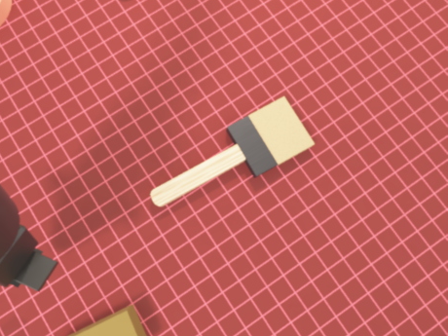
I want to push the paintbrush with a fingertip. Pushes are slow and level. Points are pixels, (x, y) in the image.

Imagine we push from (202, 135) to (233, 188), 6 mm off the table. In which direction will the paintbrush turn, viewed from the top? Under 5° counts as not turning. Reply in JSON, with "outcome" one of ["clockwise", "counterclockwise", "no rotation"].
{"outcome": "counterclockwise"}
